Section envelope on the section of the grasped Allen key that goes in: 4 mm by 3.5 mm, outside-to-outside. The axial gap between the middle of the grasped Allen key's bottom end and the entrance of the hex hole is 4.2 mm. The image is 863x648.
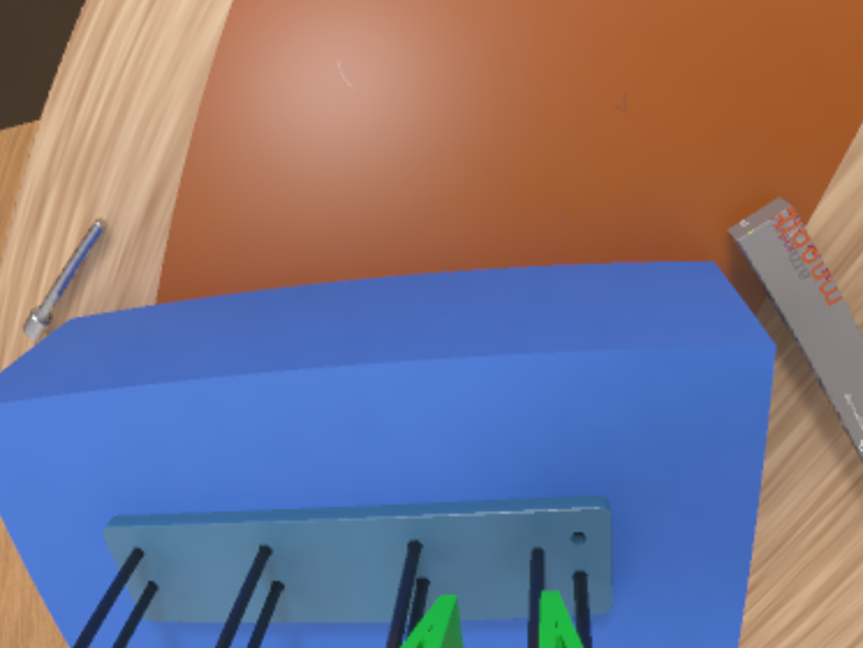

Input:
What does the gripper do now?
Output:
Move the grasped Allen key 11.2 mm to the right and 0.9 mm toward the viewer. Then guide it straight in.
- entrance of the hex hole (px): (578, 538)
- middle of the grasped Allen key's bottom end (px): (538, 551)
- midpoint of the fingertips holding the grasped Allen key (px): (501, 621)
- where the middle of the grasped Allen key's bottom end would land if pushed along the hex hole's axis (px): (538, 542)
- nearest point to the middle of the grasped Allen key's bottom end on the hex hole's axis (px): (579, 547)
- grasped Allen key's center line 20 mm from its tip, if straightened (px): (537, 601)
